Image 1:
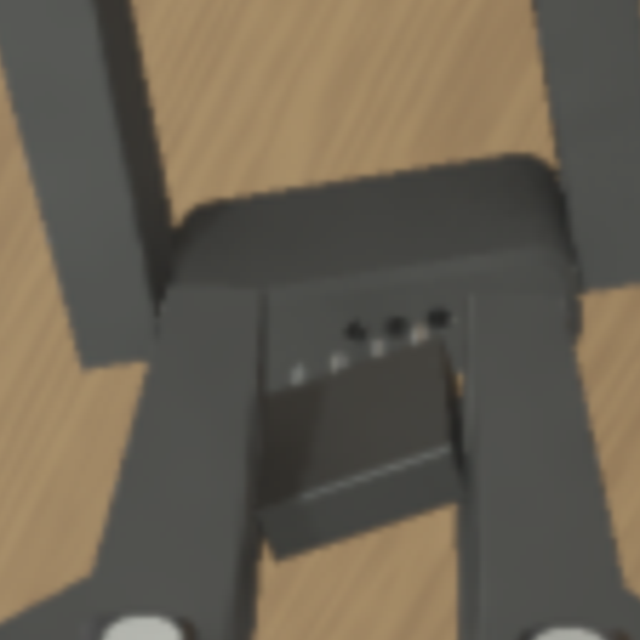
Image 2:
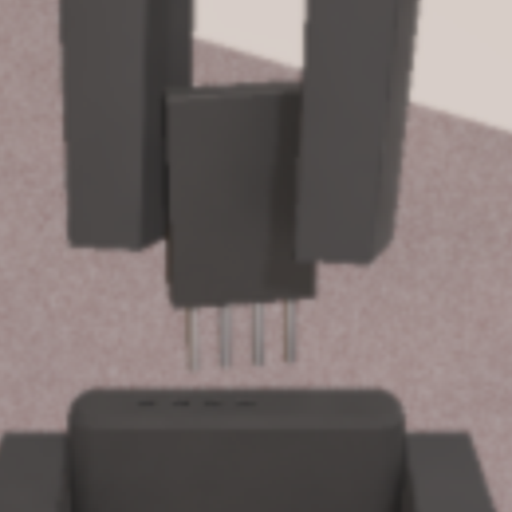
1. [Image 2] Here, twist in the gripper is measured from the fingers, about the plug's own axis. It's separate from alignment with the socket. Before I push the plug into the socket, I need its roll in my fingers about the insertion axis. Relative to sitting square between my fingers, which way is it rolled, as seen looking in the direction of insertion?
Counterclockwise
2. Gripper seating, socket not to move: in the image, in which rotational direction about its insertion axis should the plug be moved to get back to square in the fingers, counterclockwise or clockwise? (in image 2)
Clockwise
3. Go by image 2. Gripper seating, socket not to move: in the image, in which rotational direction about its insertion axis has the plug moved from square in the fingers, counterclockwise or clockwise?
Counterclockwise
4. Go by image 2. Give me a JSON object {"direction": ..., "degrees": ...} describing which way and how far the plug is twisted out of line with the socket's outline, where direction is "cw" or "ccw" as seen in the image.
{"direction": "ccw", "degrees": 11}
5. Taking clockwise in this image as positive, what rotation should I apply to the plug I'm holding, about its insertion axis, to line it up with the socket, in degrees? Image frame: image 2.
+11°
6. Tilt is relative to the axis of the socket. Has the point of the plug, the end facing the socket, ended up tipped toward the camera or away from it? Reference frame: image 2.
Away from it
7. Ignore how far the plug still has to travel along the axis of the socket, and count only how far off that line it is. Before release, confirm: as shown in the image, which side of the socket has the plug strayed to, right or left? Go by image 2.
Right
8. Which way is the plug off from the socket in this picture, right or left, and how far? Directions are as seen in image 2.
Right, 5 mm
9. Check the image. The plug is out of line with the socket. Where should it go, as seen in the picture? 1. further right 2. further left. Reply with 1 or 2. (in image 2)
2
